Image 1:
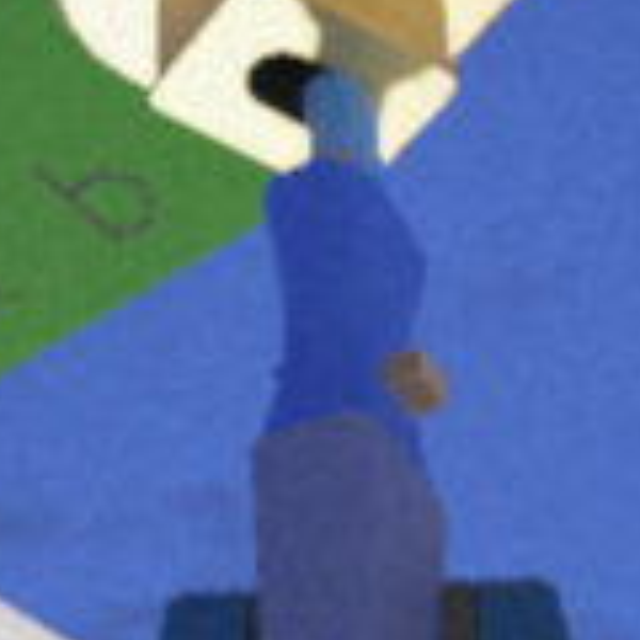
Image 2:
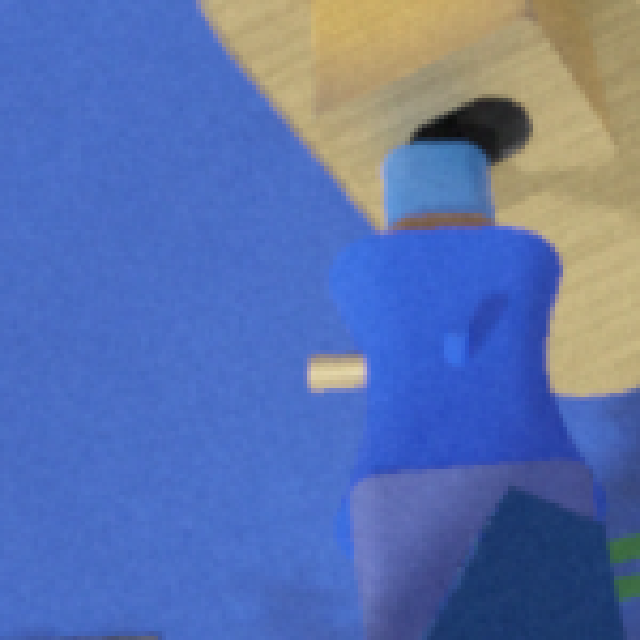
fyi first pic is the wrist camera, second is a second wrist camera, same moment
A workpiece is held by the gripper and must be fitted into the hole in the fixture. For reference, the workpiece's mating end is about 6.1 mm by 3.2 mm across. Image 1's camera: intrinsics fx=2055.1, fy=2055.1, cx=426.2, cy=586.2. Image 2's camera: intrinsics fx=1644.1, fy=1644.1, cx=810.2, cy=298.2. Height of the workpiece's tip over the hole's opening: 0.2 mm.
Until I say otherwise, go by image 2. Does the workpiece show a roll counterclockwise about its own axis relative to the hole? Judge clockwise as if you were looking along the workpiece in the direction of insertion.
no

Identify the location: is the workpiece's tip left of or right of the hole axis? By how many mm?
2.2 mm left

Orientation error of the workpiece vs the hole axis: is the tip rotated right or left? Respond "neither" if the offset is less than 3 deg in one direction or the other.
neither

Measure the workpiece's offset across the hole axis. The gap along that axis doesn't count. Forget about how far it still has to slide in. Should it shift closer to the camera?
Yes
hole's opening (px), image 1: [303, 92]
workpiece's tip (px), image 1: [344, 109]
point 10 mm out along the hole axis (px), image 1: [307, 213]
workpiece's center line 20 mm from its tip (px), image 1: [348, 365]
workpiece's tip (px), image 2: [435, 164]
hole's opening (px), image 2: [470, 139]
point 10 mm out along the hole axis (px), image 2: [483, 249]
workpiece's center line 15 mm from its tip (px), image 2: [453, 333]
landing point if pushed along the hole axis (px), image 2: [434, 162]
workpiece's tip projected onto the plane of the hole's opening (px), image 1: [343, 106]
